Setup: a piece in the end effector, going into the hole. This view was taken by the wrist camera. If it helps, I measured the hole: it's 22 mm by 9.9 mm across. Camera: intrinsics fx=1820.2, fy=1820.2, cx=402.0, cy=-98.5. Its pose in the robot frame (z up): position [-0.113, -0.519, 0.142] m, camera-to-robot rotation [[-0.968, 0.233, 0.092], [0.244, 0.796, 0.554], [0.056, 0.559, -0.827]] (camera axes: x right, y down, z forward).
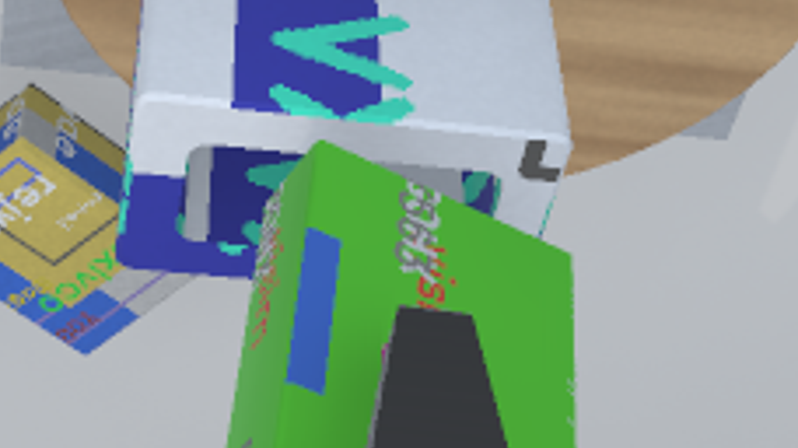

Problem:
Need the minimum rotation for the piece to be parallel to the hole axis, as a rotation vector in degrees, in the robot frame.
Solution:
[-3, -5, 0]
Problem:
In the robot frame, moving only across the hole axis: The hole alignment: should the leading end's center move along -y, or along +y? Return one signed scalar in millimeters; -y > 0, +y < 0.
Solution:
0
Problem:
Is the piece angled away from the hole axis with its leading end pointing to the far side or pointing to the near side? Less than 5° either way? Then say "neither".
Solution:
neither
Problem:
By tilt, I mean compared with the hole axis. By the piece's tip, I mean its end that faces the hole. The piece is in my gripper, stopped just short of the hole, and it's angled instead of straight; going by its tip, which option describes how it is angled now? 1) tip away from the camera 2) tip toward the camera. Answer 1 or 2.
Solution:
1
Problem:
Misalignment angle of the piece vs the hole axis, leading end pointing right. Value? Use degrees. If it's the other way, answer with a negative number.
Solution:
+5.8
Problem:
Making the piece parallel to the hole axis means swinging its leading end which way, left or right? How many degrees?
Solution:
Left, 5.8°
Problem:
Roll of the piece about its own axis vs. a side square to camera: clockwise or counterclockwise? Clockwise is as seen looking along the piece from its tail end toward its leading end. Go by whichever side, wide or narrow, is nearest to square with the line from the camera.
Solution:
Clockwise
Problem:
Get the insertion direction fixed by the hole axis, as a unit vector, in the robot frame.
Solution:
[-0.03, -0.07, -1.00]
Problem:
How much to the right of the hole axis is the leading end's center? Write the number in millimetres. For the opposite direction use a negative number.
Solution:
+6
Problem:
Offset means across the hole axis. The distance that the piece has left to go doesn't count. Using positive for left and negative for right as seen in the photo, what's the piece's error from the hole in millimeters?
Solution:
-6 mm
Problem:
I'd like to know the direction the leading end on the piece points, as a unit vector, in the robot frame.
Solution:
[-0.12, -0.02, -0.99]
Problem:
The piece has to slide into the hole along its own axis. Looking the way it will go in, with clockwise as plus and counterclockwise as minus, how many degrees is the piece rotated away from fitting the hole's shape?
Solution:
+19.9°
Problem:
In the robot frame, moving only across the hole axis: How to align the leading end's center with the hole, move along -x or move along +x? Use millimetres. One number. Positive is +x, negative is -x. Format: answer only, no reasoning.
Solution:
+6
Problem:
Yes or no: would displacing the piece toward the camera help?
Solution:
No
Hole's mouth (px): (338, 206)
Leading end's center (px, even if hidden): (420, 224)
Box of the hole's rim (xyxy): [174, 142, 507, 267]
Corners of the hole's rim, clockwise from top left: (189, 142), (507, 174), (477, 267), (174, 239)
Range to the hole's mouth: 12.9 cm
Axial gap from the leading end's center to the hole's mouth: 4 mm
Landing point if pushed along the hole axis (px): (417, 186)
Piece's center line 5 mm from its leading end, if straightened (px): (424, 282)
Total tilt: 5.9°
